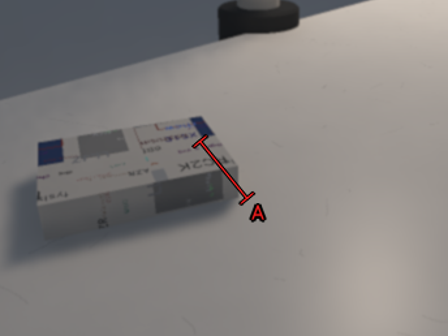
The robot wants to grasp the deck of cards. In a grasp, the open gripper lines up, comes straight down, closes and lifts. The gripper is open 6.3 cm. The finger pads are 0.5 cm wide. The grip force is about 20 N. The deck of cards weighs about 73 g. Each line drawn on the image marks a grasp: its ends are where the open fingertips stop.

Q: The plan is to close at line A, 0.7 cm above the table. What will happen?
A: A finger hits the deck of cards on the way in.
